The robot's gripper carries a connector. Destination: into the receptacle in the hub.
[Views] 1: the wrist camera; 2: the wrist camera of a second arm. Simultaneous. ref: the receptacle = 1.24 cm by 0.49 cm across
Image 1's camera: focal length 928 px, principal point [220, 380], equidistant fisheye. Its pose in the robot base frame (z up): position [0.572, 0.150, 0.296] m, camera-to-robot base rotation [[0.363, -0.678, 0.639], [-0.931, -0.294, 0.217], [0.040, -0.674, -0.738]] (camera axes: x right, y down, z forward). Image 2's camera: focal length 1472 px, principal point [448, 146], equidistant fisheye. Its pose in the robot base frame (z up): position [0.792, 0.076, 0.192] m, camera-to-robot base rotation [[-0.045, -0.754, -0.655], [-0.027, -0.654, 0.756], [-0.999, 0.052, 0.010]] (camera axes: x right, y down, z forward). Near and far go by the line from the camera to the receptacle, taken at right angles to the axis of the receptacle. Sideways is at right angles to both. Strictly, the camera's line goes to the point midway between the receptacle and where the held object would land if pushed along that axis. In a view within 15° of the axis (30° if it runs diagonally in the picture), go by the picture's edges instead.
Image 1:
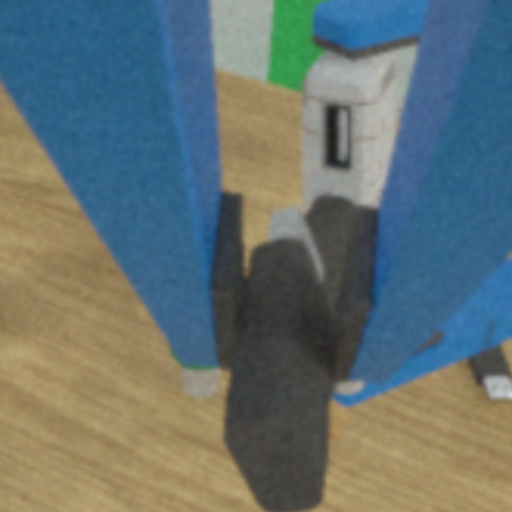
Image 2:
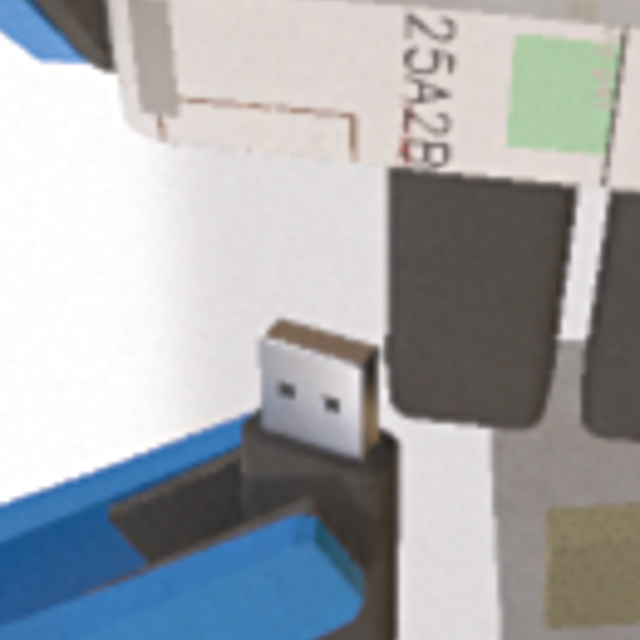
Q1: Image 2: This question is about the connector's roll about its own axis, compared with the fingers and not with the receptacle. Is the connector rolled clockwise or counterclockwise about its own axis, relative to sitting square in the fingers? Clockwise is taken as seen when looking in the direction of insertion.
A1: counterclockwise
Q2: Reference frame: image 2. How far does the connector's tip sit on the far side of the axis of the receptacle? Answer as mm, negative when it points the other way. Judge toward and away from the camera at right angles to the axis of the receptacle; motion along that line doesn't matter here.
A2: -2.2
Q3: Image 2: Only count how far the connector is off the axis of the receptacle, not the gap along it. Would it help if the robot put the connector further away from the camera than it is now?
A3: Yes
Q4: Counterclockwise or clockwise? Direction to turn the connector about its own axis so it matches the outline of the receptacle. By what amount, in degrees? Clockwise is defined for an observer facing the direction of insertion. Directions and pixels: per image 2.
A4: 18° clockwise
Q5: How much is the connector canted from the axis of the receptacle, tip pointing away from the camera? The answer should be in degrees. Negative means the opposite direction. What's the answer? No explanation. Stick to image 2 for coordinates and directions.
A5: +14
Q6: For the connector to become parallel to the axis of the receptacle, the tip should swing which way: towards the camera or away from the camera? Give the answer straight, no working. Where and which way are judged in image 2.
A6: towards
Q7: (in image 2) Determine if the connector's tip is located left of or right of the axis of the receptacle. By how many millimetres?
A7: 4.3 mm right
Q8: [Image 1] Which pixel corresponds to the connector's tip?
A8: [297, 239]
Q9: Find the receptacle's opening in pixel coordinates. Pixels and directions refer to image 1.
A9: [337, 136]
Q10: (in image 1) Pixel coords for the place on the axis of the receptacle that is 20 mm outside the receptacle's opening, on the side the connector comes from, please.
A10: [304, 188]
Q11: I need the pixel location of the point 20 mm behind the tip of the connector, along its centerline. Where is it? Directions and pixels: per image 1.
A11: [289, 320]
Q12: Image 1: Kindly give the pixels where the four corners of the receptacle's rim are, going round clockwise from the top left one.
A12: [323, 102], [351, 106], [350, 169], [323, 165]
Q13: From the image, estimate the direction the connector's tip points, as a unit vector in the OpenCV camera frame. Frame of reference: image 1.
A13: [0.12, -0.67, 0.73]
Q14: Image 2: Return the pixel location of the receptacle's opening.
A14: [263, 118]
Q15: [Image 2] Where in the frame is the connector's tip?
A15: [319, 340]
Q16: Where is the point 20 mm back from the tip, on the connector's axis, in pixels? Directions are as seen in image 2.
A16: [321, 491]
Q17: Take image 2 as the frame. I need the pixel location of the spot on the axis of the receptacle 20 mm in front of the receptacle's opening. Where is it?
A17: [272, 273]
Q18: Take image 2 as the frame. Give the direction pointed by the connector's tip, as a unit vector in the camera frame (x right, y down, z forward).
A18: [0.04, -0.89, -0.45]
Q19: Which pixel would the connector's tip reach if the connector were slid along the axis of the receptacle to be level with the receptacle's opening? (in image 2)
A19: [311, 132]
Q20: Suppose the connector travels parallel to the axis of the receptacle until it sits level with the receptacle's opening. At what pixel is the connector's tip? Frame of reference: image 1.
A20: [343, 161]
